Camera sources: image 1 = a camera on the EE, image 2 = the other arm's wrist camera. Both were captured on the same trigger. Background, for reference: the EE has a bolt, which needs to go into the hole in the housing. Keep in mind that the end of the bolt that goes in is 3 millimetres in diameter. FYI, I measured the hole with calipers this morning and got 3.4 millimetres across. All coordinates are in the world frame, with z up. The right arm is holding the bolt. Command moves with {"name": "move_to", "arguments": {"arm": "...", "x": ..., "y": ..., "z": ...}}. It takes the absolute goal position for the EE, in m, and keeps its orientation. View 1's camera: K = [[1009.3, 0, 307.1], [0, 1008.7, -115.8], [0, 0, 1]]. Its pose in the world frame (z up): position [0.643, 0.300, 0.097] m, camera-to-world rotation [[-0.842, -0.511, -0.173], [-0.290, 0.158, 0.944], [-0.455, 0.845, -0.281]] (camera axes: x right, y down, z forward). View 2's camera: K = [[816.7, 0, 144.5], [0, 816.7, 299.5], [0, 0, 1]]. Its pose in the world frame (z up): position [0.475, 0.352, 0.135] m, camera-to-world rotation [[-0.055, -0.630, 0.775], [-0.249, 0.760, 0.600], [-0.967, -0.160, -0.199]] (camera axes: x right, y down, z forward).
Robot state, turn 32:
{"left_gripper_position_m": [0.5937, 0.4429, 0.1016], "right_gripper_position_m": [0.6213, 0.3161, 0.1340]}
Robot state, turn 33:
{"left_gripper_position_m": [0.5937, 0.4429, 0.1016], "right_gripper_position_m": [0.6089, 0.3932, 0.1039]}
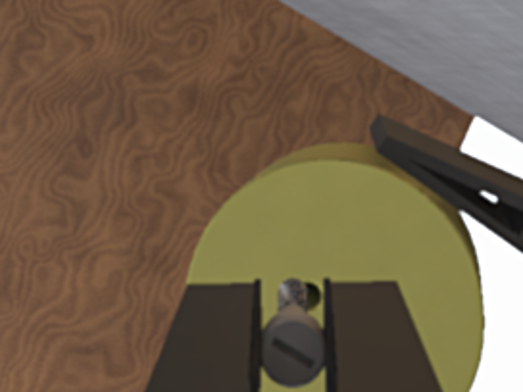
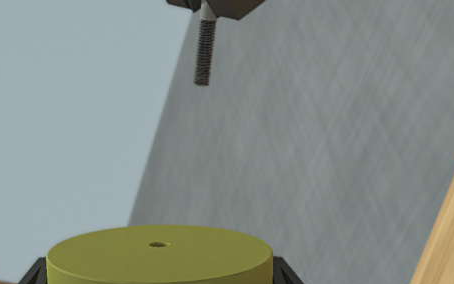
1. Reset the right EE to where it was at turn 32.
{"name": "move_to", "arguments": {"arm": "right", "x": 0.6213, "y": 0.3161, "z": 0.1340}}
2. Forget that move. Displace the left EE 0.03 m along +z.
{"name": "move_to", "arguments": {"arm": "left", "x": 0.5937, "y": 0.4429, "z": 0.1316}}
